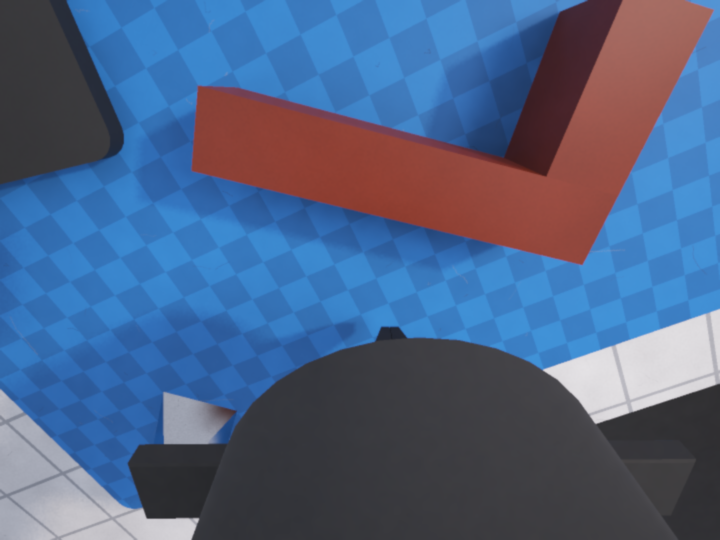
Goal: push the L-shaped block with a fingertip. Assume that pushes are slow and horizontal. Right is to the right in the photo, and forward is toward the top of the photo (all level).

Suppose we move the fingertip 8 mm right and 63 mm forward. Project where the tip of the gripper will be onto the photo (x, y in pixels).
(420, 155)

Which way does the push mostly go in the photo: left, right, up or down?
up

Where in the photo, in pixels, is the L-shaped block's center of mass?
(451, 152)

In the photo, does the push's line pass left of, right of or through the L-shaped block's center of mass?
Left of it

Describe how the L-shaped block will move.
It slides, and turns clockwise by about 5° (seen from above).
